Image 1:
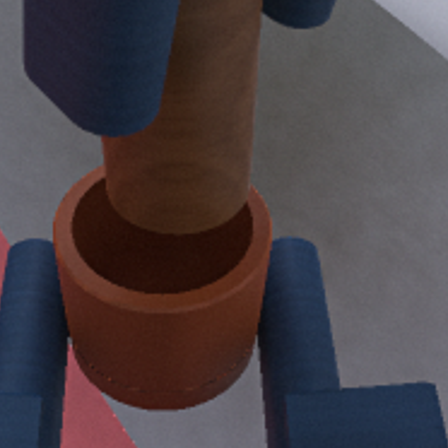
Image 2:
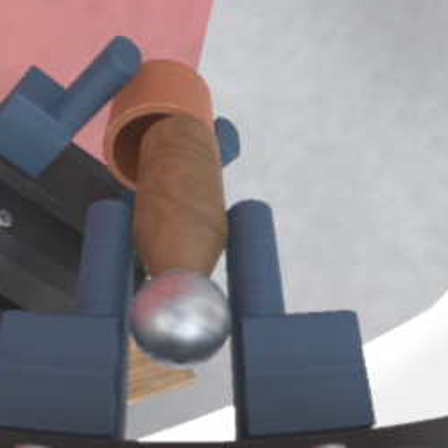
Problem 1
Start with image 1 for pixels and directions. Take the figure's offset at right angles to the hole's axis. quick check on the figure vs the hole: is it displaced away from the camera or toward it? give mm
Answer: away from the camera, 5.1 mm
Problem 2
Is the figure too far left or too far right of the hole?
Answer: right
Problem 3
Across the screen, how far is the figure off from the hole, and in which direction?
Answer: 1.9 mm to the right
